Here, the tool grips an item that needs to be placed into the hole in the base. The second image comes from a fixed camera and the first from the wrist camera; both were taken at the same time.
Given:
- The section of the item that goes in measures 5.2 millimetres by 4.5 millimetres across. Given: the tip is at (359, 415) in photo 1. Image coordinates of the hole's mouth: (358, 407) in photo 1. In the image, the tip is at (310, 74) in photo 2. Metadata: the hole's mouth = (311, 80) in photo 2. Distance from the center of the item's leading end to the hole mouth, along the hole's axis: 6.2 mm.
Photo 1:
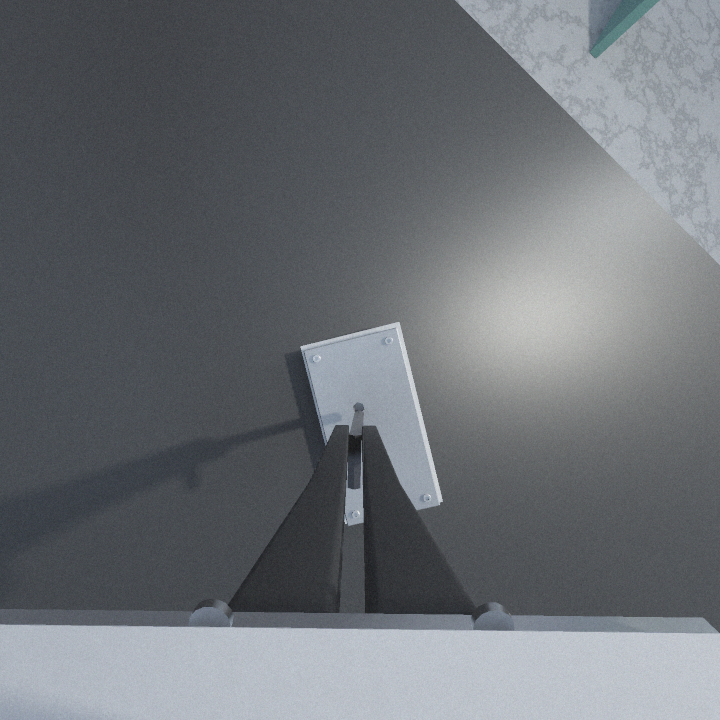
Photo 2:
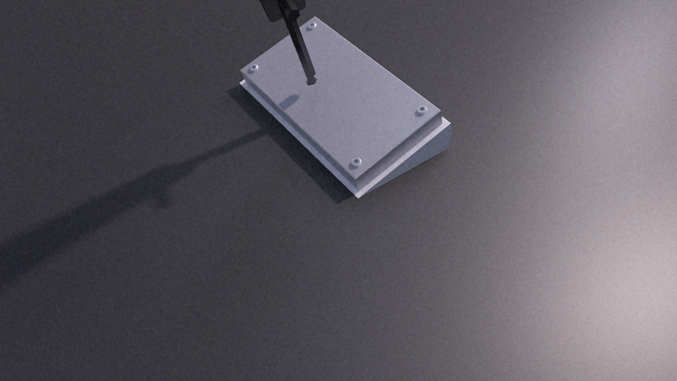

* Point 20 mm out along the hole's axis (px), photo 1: (357, 415)
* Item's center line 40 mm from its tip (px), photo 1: (355, 436)
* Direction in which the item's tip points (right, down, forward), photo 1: [0.03, -0.05, 1.00]
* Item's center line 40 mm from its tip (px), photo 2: (284, 4)
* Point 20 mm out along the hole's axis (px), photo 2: (299, 49)
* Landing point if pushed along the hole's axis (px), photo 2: (314, 83)
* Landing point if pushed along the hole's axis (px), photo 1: (359, 412)

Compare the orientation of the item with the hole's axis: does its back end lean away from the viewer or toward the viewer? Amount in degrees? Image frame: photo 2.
Toward, 0.2°

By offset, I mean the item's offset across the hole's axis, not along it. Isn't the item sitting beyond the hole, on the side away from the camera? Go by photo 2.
No

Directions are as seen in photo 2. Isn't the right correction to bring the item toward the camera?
No

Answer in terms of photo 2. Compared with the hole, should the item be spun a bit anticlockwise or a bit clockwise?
anticlockwise

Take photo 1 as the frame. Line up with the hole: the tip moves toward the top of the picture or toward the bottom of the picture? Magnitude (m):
Up, 0.0024 m

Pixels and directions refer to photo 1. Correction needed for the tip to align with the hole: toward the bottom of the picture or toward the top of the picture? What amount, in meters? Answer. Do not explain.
Up, 0.0024 m
